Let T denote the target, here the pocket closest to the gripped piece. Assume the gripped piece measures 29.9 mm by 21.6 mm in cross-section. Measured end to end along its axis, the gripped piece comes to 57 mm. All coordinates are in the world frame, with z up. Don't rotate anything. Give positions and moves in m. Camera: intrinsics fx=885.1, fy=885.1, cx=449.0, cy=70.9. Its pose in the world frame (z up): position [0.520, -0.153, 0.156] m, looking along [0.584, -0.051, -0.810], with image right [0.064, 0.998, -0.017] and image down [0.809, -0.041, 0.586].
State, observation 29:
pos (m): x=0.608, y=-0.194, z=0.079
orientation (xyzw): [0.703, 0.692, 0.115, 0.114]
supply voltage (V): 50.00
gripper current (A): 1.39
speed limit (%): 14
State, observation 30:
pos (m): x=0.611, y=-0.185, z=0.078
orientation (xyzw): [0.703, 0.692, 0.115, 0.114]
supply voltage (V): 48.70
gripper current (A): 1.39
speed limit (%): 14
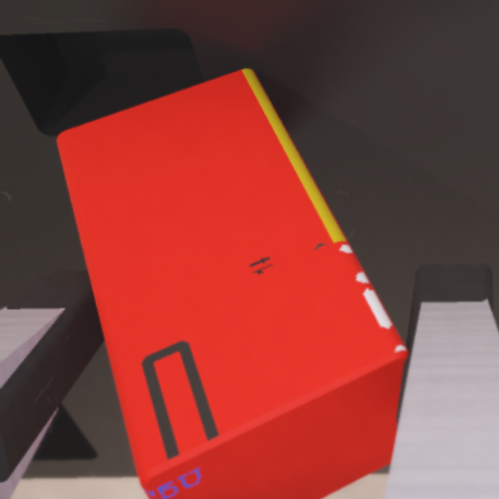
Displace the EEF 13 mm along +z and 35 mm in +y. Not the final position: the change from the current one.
x=0.000, y=0.035, z=0.013
